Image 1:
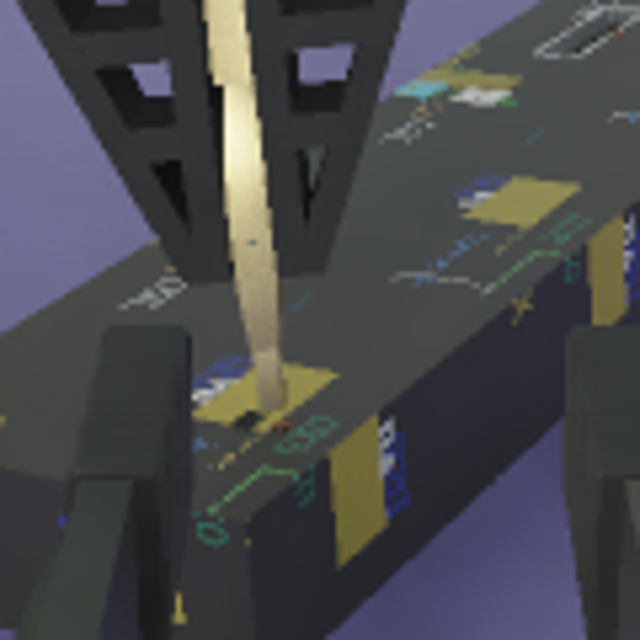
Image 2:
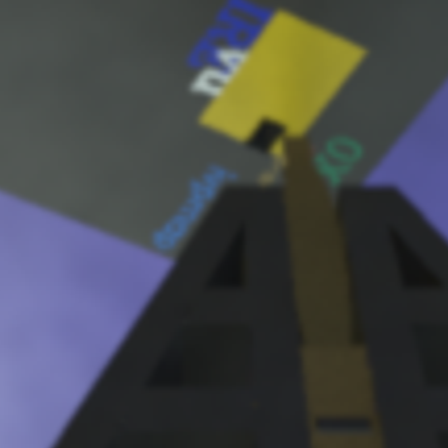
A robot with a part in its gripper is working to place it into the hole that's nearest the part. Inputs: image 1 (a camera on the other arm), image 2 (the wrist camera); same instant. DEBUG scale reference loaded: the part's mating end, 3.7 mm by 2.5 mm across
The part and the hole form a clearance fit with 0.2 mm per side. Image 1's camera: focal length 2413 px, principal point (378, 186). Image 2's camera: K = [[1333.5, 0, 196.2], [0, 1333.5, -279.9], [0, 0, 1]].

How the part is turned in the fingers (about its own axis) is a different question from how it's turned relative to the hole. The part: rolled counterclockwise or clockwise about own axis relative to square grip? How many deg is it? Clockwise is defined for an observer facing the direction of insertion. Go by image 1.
Unclear from this view: probably between 13° clockwise and 21° counterclockwise. A closer look or another angle would help.
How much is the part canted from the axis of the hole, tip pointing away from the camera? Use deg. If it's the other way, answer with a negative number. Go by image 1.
-14
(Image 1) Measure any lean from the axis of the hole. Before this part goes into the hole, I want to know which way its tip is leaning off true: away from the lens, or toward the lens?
Toward the lens
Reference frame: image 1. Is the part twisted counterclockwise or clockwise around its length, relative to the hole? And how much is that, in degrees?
Hard to tell from this view: somewhere between 10° counterclockwise and 43° counterclockwise. I'd look again from closer, or from another side.
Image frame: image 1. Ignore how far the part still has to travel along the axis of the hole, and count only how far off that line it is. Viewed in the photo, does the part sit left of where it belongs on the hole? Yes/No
No
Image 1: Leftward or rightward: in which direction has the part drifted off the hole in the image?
Rightward
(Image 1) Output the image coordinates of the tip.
(272, 407)
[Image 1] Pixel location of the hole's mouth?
(248, 420)
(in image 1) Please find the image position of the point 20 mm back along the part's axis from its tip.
(253, 218)
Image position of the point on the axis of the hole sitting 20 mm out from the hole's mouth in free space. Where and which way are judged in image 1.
(230, 244)
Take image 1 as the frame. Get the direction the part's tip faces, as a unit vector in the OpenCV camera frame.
[0.09, 0.99, 0.12]
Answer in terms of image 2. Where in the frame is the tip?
(295, 152)
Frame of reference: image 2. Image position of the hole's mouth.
(265, 135)
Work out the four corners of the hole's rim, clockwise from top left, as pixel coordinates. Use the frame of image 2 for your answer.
(263, 115), (289, 126), (267, 155), (242, 144)
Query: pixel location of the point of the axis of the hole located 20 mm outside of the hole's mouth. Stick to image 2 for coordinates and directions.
(282, 303)
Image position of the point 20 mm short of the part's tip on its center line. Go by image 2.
(312, 278)
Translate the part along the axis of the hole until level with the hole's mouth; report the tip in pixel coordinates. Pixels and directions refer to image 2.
(293, 140)
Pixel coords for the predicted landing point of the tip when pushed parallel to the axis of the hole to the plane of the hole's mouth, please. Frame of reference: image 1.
(274, 421)
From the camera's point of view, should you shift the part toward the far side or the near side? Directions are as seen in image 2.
The near side
